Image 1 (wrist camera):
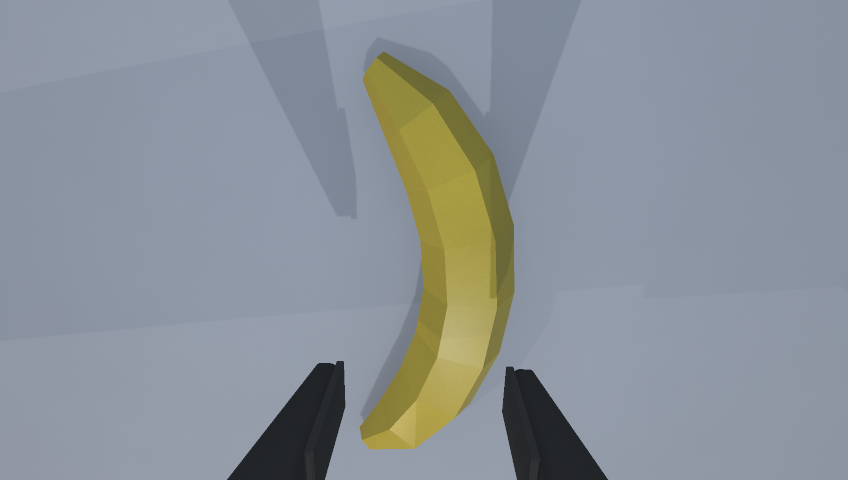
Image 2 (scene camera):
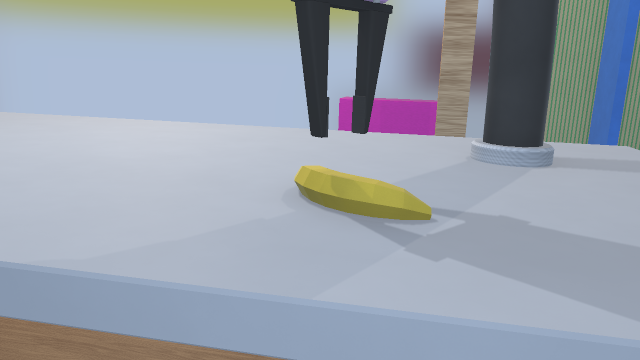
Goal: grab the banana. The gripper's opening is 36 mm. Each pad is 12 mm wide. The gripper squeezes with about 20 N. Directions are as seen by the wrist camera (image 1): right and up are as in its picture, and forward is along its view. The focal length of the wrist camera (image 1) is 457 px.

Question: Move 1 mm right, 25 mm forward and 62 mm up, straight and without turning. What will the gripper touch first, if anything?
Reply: The banana

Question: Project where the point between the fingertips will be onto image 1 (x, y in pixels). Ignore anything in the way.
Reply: (426, 137)

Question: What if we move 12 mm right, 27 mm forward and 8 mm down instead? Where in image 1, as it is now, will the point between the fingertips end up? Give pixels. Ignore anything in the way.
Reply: (466, 382)

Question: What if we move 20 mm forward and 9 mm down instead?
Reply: (424, 396)

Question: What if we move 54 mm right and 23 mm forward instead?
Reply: (620, 359)

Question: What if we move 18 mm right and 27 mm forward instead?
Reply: (488, 356)

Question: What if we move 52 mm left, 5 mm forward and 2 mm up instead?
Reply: (202, 369)
